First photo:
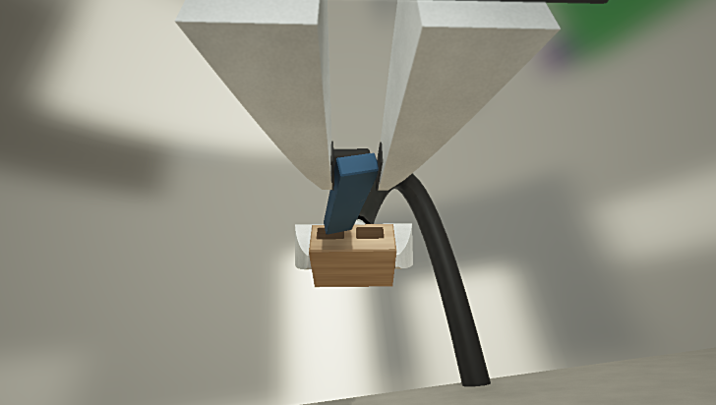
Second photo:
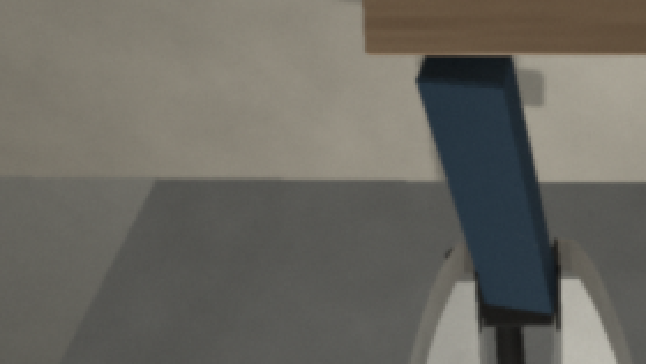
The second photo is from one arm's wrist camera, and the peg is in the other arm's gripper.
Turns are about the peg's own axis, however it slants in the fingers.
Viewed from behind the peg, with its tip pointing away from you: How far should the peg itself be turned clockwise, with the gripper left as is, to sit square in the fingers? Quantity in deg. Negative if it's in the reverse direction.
14
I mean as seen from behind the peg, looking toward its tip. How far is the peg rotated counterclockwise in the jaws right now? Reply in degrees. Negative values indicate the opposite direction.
14
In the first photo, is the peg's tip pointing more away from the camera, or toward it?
Away
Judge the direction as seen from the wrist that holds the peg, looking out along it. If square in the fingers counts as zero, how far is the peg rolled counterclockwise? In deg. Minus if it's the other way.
14
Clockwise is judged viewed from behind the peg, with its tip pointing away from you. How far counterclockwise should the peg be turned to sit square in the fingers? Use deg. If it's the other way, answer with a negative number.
-14
